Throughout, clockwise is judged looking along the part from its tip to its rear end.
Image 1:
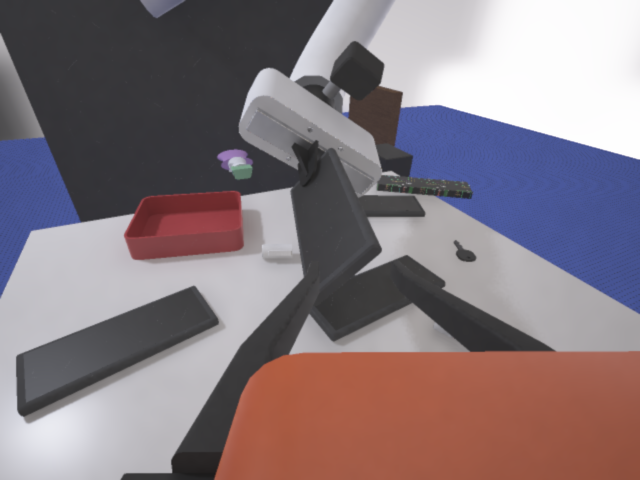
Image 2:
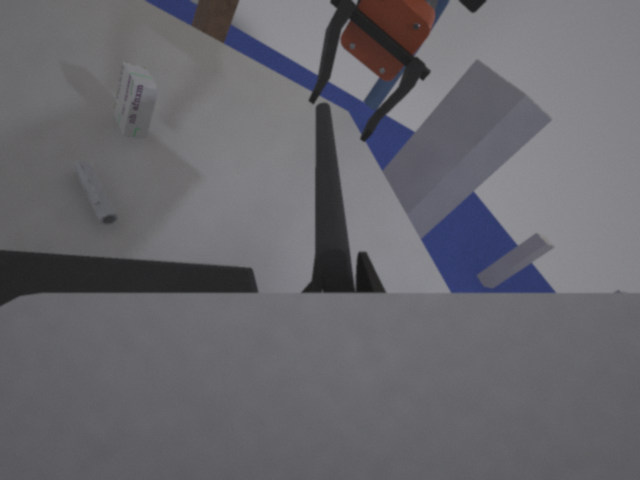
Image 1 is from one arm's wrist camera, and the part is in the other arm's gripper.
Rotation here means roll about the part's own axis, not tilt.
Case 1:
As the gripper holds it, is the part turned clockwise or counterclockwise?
clockwise
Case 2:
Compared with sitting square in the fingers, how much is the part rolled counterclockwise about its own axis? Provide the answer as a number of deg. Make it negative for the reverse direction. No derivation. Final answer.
-9
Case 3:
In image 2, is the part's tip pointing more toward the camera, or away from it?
away
